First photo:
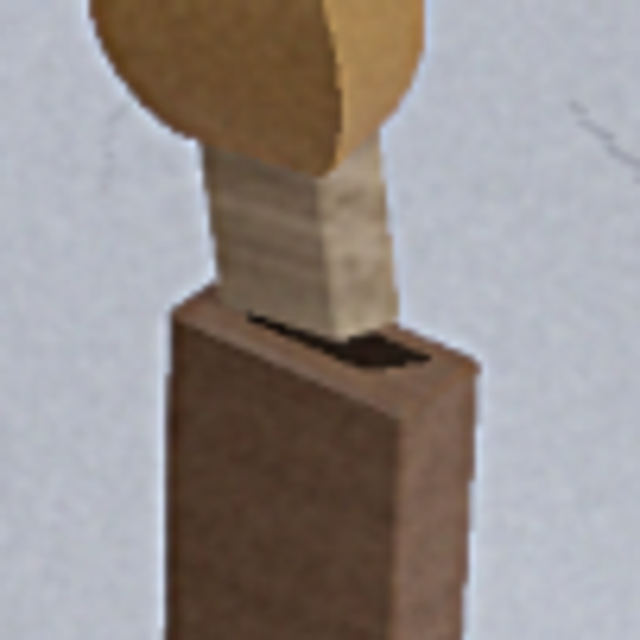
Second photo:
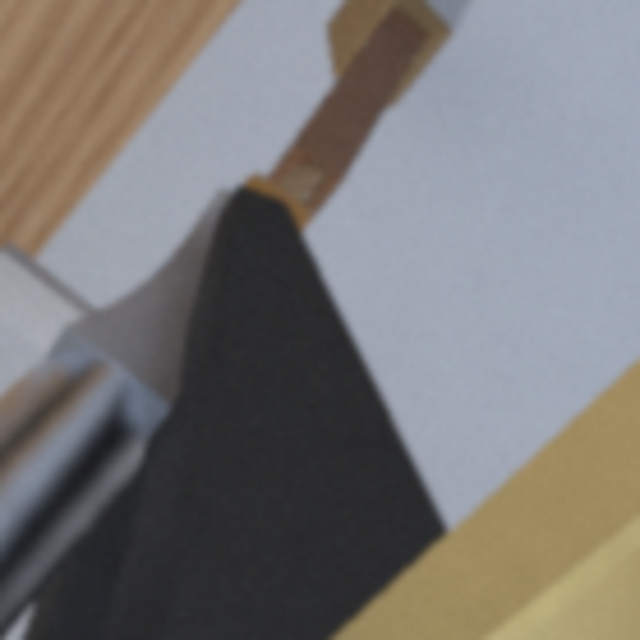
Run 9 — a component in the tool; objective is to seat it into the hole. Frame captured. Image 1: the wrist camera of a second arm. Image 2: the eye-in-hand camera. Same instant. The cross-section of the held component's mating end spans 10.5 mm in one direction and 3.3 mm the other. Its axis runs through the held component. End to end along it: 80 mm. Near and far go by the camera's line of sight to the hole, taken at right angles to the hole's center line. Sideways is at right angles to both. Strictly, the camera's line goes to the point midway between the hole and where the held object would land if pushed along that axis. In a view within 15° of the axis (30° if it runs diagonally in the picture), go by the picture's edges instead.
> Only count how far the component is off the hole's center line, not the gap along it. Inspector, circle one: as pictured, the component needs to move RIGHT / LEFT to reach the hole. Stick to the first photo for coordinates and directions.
Right
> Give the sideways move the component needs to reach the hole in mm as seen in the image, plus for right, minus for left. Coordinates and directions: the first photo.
+1 mm
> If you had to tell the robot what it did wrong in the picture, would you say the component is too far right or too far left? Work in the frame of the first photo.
I'd say it's too far left.
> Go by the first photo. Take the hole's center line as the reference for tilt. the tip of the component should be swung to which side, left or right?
left
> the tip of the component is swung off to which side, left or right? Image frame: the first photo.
right
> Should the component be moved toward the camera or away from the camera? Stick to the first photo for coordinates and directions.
toward the camera
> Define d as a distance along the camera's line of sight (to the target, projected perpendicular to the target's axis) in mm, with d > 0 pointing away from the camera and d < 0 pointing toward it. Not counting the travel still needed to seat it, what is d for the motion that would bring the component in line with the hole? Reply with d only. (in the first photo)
-1
